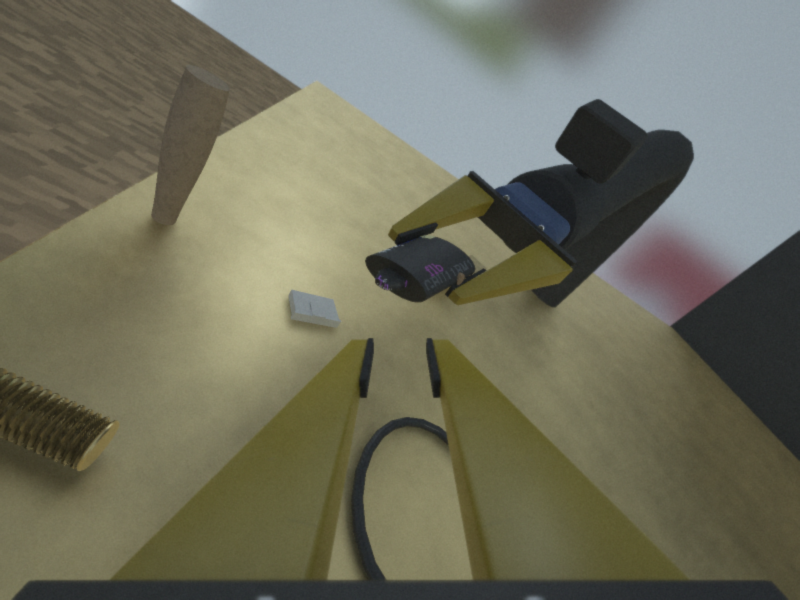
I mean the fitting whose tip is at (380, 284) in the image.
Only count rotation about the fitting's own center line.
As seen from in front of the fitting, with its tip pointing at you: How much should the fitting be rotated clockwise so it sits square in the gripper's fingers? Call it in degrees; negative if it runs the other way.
17.4
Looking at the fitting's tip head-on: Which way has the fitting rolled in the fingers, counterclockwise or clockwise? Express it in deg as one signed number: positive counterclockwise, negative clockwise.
17.4
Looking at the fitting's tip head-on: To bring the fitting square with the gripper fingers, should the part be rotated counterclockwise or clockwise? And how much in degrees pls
17.4° clockwise
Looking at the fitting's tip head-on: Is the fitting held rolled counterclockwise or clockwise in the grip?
counterclockwise
